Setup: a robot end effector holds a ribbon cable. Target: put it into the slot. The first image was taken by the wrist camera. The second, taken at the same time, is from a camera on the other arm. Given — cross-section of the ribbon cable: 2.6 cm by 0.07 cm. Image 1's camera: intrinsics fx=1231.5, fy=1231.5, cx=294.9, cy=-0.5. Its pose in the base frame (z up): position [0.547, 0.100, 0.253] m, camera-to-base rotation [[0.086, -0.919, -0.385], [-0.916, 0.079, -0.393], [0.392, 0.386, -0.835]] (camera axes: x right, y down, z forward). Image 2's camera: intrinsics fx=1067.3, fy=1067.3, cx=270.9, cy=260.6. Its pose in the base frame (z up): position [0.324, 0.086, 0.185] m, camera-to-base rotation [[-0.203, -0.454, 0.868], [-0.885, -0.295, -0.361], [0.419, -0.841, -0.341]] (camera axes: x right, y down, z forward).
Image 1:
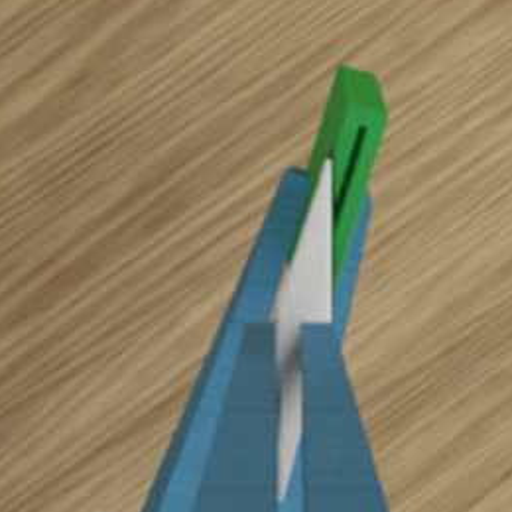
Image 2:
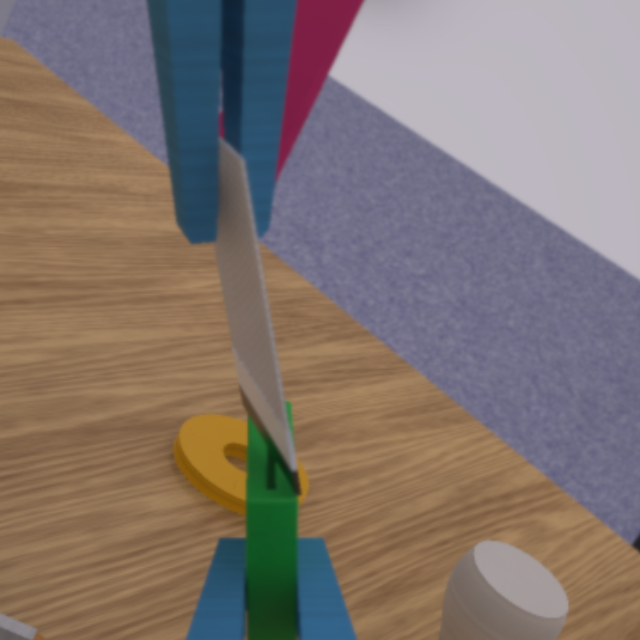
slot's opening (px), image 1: (338, 206)
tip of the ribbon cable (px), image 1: (332, 227)
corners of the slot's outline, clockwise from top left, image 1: (359, 125), (367, 127), (318, 284), (310, 282)
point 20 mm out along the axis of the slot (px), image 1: (346, 259)
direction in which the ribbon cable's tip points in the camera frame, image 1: [0.16, -0.28, 0.95]
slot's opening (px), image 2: (270, 444)
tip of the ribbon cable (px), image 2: (270, 446)
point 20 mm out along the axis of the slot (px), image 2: (270, 314)
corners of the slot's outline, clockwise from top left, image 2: (266, 407), (273, 407), (276, 488), (267, 488)
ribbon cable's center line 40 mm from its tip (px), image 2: (222, 182)
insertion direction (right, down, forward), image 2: [0.00, 0.96, 0.28]
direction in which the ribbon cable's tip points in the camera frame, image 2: [0.15, 0.91, 0.40]
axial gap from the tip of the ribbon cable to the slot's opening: 1.3 mm
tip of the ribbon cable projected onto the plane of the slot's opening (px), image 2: (270, 454)
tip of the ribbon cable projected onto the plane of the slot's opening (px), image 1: (331, 224)
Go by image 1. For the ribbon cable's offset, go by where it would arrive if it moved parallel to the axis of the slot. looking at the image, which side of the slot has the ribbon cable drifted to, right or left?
left
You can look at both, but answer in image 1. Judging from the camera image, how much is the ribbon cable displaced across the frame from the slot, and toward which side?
1.4 mm toward the left
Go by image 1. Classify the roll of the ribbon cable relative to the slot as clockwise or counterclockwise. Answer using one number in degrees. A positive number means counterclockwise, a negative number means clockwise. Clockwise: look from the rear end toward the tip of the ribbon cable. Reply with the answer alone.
16.3
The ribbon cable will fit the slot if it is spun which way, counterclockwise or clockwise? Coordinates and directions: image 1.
clockwise
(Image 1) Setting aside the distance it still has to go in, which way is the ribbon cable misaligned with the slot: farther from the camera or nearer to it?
Farther
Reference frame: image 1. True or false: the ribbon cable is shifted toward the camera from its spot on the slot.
False
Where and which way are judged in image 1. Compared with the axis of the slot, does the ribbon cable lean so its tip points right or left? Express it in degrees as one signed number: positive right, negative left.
10.9
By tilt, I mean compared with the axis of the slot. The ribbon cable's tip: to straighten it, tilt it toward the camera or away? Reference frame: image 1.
Away, by 3.2°.
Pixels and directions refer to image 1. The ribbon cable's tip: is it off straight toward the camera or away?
Toward, by 3.2°.
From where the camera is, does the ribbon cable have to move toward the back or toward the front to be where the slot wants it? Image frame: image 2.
back
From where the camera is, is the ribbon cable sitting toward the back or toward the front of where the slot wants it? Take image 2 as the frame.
front
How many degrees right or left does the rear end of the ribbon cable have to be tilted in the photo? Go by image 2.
8.6° right.
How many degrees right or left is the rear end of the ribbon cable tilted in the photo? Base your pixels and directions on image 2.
8.6° left.
